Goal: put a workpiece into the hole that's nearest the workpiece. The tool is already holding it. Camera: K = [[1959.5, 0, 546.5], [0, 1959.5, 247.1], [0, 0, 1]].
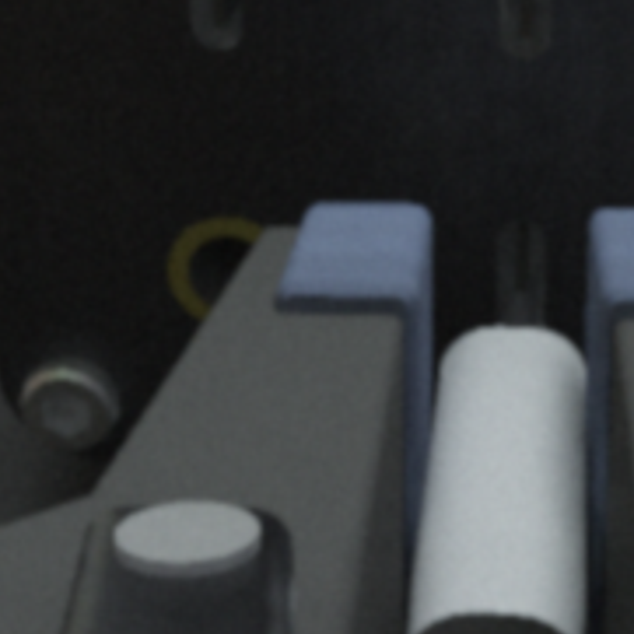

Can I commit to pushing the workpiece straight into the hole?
Yes. It's lined up and straight, so slide it straight in.
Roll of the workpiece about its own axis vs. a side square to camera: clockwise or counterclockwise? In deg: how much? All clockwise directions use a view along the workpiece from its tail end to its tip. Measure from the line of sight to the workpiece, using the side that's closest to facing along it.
Counterclockwise, 3°
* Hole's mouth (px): (520, 282)
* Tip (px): (517, 349)
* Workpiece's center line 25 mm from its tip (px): (500, 585)
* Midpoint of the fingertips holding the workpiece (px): (507, 412)
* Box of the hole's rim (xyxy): [496, 222, 545, 341]
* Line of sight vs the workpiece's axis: 29°
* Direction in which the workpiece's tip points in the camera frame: [0.02, -0.43, 0.90]
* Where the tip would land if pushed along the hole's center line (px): (521, 285)
